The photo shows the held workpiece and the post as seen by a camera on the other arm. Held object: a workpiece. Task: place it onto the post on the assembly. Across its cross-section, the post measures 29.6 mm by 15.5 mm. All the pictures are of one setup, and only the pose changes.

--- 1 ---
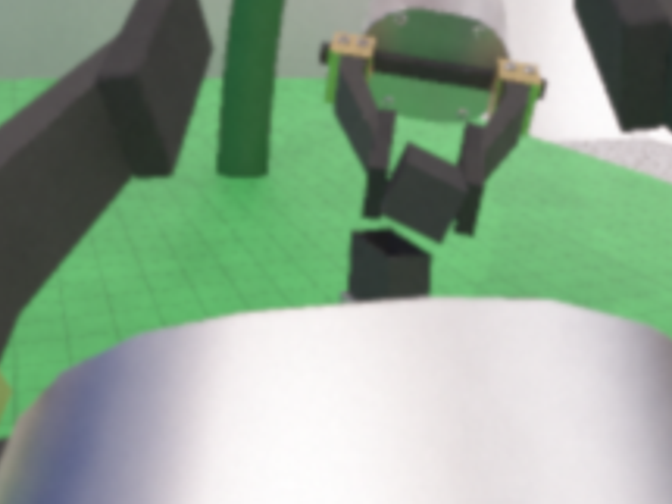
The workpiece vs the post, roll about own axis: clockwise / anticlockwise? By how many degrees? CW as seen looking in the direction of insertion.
clockwise, 30°

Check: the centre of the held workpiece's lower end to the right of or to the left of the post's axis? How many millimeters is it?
right, 6.5 mm
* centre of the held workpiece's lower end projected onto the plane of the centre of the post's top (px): [409, 242]
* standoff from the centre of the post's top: 9.4 mm

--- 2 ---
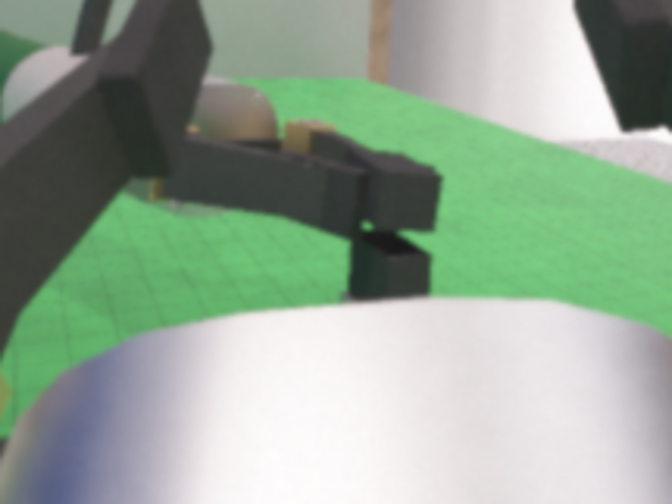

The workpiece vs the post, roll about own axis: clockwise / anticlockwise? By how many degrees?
clockwise, 6°

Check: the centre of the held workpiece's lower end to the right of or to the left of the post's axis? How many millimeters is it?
left, 2.2 mm
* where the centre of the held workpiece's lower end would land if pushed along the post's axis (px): [383, 237]
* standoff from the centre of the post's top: 7.5 mm

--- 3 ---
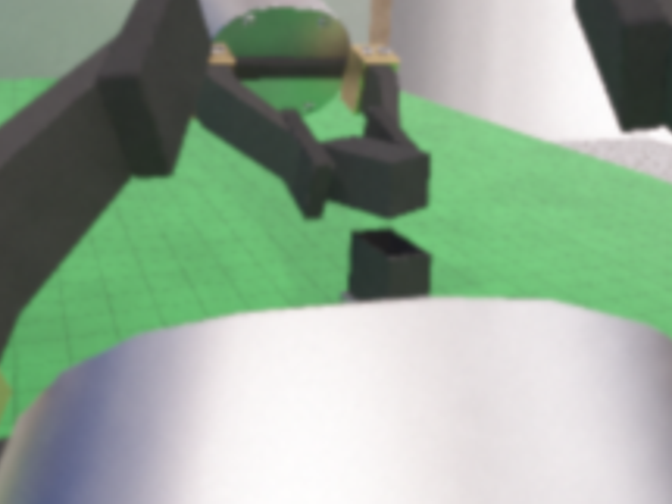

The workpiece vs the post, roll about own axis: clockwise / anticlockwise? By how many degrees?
anticlockwise, 23°

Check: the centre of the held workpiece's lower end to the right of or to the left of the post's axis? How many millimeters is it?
left, 7.8 mm
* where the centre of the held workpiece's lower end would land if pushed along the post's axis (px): [367, 235]
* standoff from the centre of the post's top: 11.4 mm

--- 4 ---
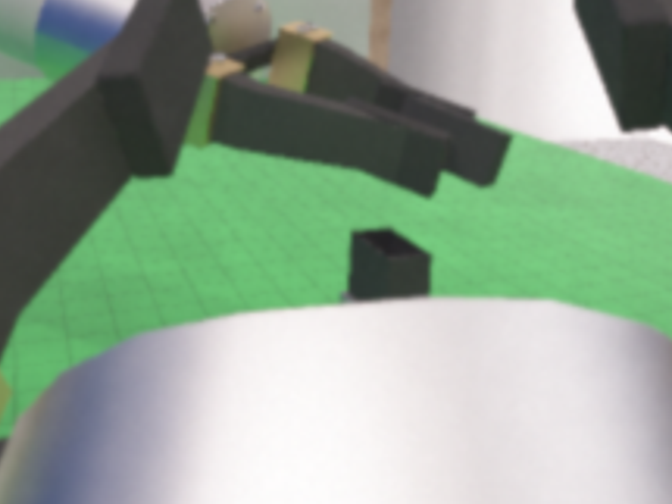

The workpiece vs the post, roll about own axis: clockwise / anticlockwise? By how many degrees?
anticlockwise, 41°

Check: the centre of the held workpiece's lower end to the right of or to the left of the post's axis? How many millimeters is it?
right, 16.1 mm
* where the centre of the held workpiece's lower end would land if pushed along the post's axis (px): [437, 236]
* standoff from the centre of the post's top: 24.3 mm

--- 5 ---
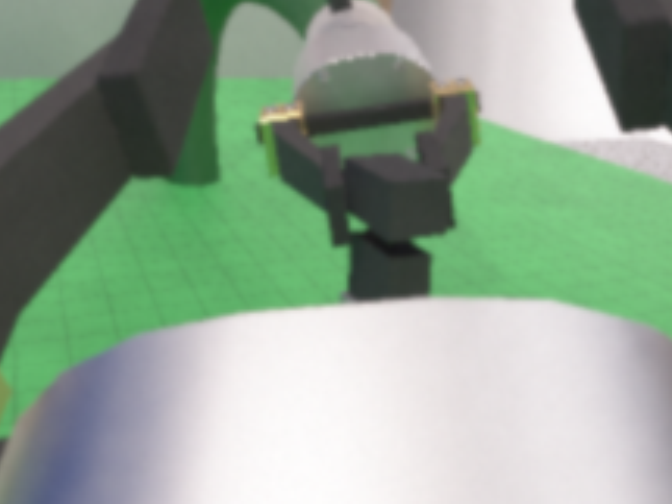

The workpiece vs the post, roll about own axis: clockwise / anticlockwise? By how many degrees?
0°

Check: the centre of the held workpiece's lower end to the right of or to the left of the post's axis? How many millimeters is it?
right, 0.4 mm
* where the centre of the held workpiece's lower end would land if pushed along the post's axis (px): [390, 242]
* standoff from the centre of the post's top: 6.9 mm

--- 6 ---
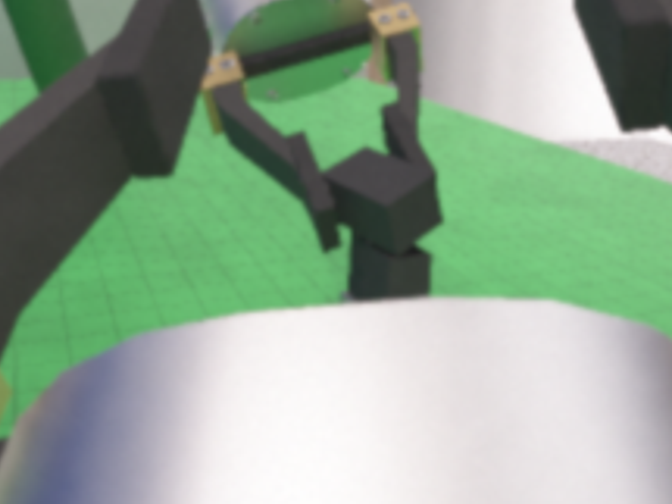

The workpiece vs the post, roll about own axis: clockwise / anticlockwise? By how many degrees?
anticlockwise, 13°

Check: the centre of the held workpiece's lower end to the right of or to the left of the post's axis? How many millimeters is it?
left, 1.8 mm
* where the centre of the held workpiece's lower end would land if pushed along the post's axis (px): [384, 238]
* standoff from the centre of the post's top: 5.9 mm
